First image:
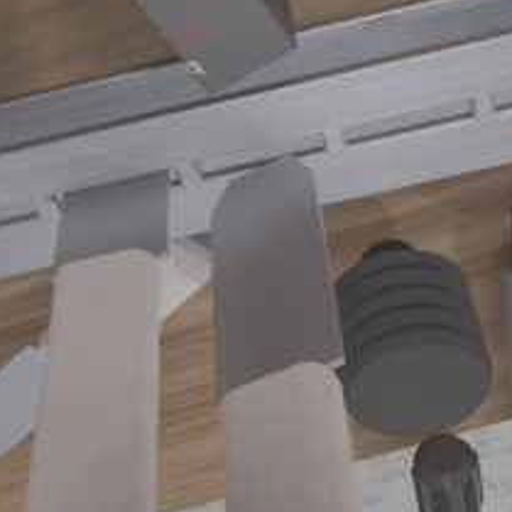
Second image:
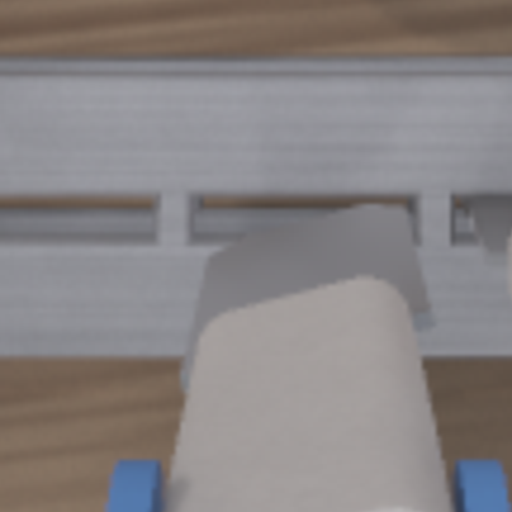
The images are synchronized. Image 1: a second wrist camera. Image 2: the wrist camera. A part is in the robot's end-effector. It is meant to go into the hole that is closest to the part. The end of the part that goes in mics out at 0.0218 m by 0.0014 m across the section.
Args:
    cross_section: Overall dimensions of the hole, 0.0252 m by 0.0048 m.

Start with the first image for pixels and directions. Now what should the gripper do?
Twist the part 14.2° clockwise, as seen from its back end. Then guide it straight in.
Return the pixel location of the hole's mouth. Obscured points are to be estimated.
(260, 159)
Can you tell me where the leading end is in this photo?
(260, 168)
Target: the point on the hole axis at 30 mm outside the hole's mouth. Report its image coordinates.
(271, 268)
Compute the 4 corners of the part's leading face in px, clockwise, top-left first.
(229, 181), (289, 153), (291, 156), (231, 183)
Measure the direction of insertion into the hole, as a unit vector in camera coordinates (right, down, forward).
[-0.09, -0.64, 0.76]
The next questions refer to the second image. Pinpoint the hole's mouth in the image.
(304, 219)
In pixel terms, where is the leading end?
(308, 222)
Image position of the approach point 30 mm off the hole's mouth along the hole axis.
(304, 282)
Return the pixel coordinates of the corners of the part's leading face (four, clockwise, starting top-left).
(249, 234), (364, 204), (366, 210), (251, 240)
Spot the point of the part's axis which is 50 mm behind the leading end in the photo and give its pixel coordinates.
(308, 344)
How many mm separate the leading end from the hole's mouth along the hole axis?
2.6 mm
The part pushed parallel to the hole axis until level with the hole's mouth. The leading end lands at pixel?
(308, 217)
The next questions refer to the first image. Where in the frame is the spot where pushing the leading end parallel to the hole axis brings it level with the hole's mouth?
(259, 160)
